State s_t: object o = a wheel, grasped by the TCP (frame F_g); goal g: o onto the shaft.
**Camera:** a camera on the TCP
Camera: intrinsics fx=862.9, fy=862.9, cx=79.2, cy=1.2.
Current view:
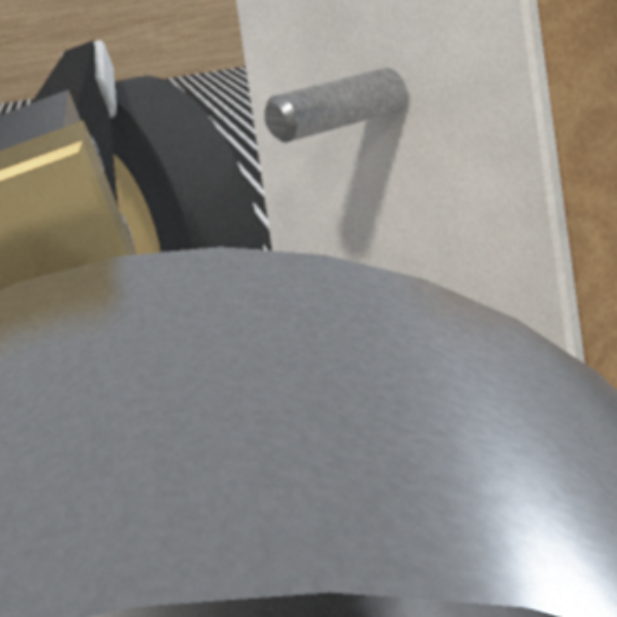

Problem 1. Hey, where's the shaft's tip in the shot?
(275, 120)
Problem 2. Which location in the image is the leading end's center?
(173, 219)
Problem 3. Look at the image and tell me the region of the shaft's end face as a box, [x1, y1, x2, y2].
[263, 103, 286, 137]
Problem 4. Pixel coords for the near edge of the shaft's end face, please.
(285, 116)
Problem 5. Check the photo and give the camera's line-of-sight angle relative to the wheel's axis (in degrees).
61°
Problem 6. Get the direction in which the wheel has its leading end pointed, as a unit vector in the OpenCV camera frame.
[0.88, -0.14, 0.44]
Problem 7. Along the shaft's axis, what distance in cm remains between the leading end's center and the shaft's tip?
2.36 cm
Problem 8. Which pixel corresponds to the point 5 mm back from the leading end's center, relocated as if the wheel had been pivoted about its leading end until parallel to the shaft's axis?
(150, 226)
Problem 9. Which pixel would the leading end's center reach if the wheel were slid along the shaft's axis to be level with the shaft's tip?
(274, 188)
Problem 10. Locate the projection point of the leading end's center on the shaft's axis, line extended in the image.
(172, 147)
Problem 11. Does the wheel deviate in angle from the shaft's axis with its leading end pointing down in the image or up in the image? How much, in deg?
0°
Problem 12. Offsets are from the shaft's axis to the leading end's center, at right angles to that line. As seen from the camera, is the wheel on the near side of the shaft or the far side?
far
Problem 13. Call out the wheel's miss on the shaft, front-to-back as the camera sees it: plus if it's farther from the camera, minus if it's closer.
+7.3 mm
